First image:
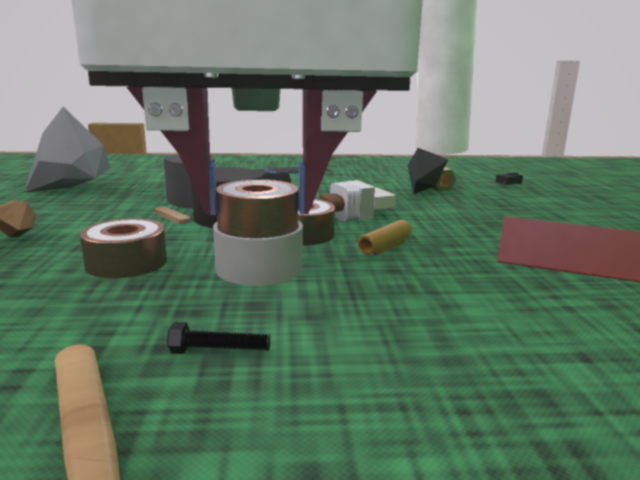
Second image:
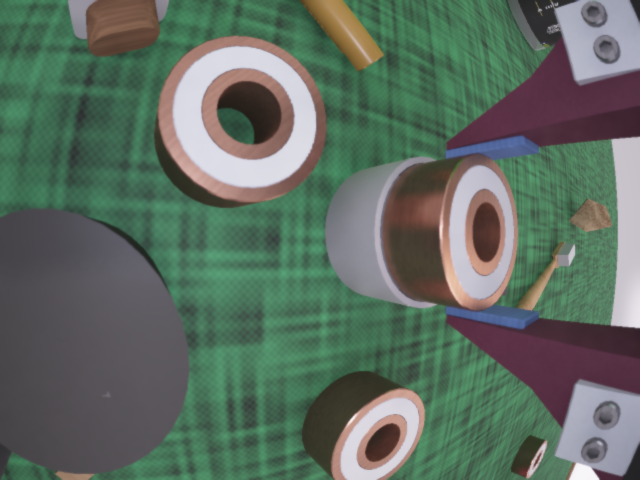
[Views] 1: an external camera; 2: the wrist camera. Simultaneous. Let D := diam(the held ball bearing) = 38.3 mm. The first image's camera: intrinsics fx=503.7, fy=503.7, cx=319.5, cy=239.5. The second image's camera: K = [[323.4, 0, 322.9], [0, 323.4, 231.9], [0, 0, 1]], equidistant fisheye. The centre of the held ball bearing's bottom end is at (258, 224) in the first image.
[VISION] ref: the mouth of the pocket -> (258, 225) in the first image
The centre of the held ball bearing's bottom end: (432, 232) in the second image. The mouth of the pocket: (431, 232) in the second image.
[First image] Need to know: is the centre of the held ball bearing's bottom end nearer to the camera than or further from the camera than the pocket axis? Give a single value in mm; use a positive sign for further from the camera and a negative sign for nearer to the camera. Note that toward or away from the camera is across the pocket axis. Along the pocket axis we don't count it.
0
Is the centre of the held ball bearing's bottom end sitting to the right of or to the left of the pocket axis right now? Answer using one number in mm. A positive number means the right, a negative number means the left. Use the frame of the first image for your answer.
0
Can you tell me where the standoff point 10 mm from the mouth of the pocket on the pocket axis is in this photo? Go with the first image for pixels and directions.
(257, 205)
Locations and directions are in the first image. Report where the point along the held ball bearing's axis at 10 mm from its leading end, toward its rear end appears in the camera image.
(257, 203)
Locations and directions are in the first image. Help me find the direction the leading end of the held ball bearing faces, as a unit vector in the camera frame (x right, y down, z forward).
[-0.02, 0.95, 0.32]
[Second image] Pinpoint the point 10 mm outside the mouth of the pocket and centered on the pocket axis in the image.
(460, 232)
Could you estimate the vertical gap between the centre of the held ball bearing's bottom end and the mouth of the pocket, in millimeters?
1
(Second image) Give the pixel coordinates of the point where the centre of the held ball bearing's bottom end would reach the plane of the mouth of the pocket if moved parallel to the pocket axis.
(431, 232)
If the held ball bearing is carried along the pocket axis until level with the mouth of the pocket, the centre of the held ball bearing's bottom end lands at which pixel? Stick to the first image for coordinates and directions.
(258, 225)
